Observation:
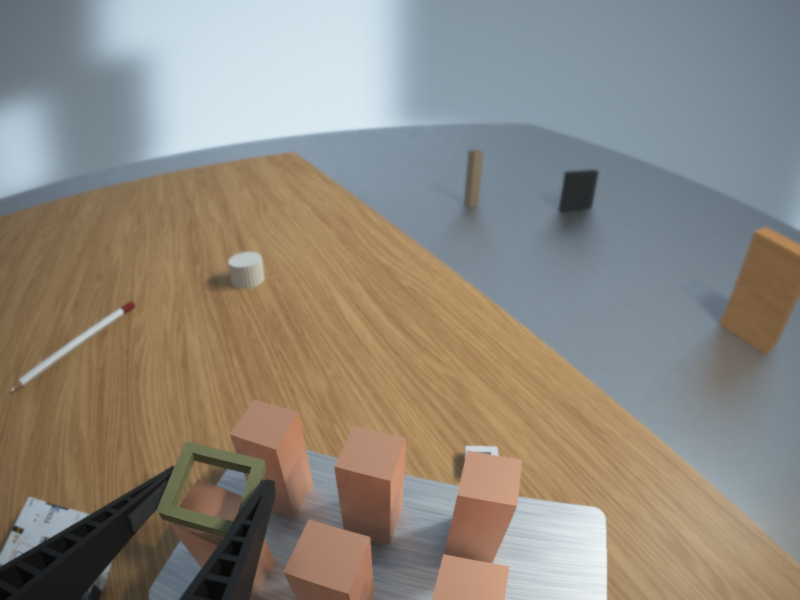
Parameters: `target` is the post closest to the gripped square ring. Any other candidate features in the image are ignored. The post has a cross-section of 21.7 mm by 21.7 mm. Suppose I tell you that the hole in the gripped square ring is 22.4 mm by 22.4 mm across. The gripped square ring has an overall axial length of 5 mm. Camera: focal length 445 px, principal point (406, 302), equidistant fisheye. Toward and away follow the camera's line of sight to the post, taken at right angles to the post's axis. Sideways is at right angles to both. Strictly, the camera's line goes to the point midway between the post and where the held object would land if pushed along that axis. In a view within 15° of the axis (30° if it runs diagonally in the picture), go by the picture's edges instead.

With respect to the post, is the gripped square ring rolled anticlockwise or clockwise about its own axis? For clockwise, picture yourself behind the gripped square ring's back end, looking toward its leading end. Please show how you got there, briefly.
Across its leading end, its midline runs from (174, 482) to (256, 503)
Matched to the post, that would run from (178, 474) to (253, 512)
So it's rolled about 13° anticlockwise
Answer: Anticlockwise
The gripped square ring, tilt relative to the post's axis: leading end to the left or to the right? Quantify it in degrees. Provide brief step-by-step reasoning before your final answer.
Leading end at (214, 493)
10 mm back along its center line: (210, 478)
If it were straight, that would be at (206, 476)
The difference has a component of 2.8 px to the right
At about 2.89 px/mm, that's 2.8 / 2.89 = 1.0 mm
Its back end leans asin(1.0 / 10) = 6° that way, so its leading end points to the left
Answer: Left, 6 degrees
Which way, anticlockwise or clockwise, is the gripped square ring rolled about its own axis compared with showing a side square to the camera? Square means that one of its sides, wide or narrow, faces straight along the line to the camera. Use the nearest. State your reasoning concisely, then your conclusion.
Across its leading end, its midline runs from (174, 482) to (256, 503)
Square to the camera, that would run from (172, 502) to (256, 484)
So it's rolled about 30° clockwise
Answer: Clockwise
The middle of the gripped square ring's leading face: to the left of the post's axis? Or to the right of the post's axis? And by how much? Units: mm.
Right, 5.2 mm
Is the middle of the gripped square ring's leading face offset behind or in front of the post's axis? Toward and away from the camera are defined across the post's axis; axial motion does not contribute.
Behind
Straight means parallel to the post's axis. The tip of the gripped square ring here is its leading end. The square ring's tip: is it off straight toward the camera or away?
Away, by 8°.
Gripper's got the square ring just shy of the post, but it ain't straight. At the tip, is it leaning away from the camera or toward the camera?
Away
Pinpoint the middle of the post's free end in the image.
(207, 510)
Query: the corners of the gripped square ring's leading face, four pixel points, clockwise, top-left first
(188, 449), (266, 467), (246, 542), (159, 519)
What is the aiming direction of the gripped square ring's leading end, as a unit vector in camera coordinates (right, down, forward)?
[-0.20, 0.81, 0.56]
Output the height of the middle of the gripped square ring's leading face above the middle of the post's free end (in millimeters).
5.7 mm
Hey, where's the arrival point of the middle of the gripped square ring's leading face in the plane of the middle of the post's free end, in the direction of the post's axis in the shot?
(218, 502)
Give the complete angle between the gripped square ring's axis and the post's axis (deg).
10 degrees
